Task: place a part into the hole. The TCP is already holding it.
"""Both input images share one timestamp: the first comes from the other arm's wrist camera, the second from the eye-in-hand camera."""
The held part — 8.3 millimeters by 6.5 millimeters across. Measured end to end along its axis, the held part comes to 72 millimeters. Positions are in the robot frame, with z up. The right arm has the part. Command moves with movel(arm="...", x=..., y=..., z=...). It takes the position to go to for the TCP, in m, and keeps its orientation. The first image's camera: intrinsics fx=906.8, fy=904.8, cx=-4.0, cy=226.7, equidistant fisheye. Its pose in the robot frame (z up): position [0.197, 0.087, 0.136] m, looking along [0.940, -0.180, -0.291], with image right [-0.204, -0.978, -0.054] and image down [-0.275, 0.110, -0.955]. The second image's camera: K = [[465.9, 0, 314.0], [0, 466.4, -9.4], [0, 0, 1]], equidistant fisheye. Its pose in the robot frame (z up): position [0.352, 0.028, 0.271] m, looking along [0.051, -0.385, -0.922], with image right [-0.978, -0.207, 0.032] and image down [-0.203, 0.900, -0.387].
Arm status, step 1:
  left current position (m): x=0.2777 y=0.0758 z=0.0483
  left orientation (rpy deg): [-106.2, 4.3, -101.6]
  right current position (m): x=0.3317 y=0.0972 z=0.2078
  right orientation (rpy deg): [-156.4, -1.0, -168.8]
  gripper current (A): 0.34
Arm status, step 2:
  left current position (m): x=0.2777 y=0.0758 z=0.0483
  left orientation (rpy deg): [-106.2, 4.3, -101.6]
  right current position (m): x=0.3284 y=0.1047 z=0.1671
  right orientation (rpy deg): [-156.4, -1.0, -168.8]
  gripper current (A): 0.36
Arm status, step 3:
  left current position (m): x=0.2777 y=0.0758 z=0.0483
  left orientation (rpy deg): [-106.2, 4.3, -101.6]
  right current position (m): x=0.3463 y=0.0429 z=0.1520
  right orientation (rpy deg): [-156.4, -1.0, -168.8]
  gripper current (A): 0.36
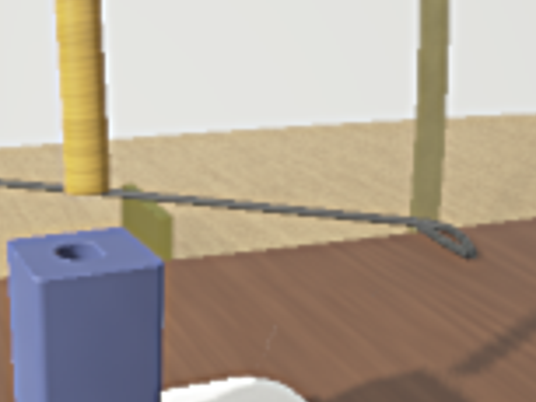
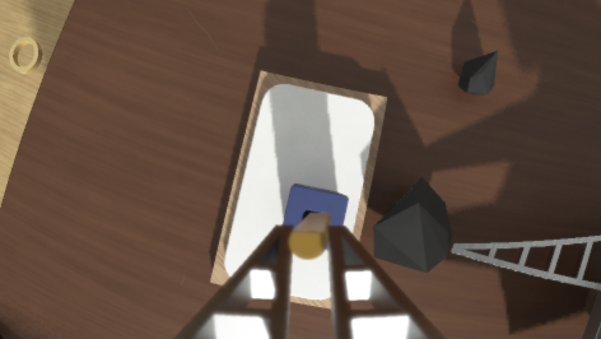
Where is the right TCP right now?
x=0.3463 y=0.0429 z=0.1520
